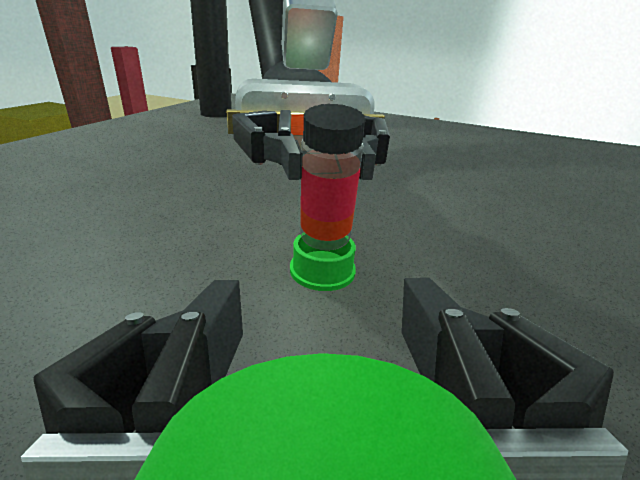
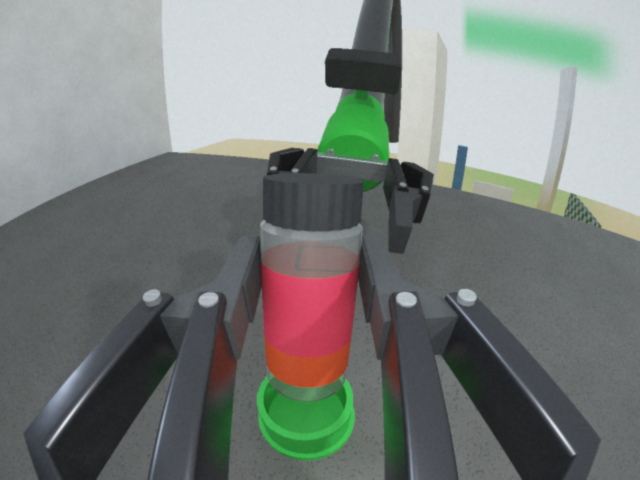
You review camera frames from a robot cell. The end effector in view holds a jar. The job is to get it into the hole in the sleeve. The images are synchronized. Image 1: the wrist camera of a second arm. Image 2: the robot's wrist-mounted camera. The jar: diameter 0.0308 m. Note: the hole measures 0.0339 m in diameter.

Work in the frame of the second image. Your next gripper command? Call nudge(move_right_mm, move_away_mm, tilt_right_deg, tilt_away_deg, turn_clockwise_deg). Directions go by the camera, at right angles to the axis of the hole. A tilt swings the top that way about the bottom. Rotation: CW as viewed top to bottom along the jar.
nudge(-1.4, -4.4, -4, -11, 0)
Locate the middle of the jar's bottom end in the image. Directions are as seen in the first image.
(325, 235)
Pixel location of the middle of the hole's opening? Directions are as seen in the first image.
(324, 243)
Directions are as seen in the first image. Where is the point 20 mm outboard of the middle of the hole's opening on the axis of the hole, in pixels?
(327, 215)
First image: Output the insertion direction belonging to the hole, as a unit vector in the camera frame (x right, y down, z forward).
[-0.06, 0.86, 0.51]
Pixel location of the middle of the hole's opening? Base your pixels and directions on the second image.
(304, 396)
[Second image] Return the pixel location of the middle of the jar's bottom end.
(306, 375)
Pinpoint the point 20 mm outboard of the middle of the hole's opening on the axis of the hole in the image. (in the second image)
(302, 369)
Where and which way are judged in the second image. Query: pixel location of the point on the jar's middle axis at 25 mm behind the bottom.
(308, 325)
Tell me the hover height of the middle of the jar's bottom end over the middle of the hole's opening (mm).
9.1
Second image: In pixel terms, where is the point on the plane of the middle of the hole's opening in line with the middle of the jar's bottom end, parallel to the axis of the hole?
(307, 387)
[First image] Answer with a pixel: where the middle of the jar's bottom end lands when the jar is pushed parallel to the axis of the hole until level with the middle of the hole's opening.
(324, 247)
